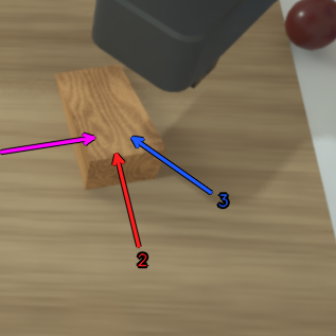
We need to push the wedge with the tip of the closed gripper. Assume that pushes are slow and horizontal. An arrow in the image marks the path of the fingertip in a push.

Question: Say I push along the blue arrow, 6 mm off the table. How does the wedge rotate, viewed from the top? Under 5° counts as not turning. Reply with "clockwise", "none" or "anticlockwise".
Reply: none
